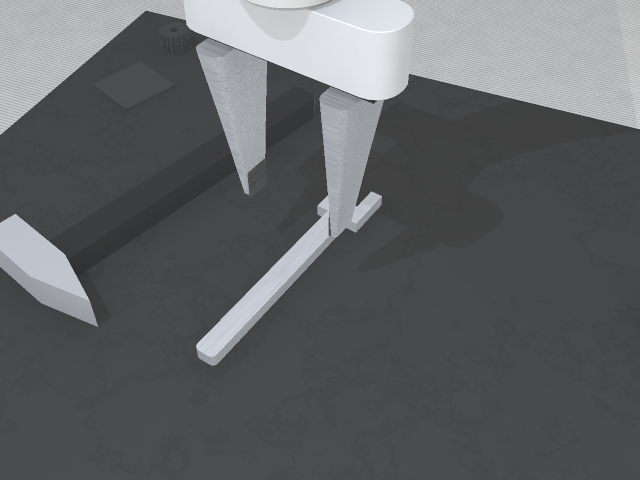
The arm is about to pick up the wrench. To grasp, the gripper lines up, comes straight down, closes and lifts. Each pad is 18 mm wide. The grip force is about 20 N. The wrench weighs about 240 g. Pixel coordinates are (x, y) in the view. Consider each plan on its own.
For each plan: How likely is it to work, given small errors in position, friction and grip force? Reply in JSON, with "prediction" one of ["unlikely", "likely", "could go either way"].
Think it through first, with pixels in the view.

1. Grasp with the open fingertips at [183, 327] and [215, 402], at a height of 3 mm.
Way in: clear.
The fingers overlap it by 6 mm from their tips.
They meet a corner or a slope.
That's too steep for friction to hold.
Answer: {"prediction": "unlikely"}

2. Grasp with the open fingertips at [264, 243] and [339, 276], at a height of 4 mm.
Way in: clear.
The fingers overlap it by 5 mm from their tips.
Width at the pads: 15 mm
Once gripped, the pads press on it head-on.
Weight: about 240 g
Center of mass: [298, 259], 1 mm horizontally from the middle of where it's gripped
The pads can hold that.
Answer: {"prediction": "likely"}

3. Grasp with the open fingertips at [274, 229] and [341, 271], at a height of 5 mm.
Way in: clear.
The fingers overlap it by 4 mm from their tips.
Width at the pads: 17 mm
Once gripped, the pads press on it head-on.
Weight: about 240 g
Center of mass: [298, 259], 11 mm horizontally from the middle of where it's gripped
The pads can hold that.
Answer: {"prediction": "likely"}

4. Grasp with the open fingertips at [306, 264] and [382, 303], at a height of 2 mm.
Way in: a finger hits the wrench at [311, 249].
Answer: {"prediction": "unlikely"}

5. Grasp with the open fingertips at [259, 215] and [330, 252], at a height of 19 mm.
Way in: clear.
Between the pads: nothing. They close 9 mm short of it.
Answer: {"prediction": "unlikely"}
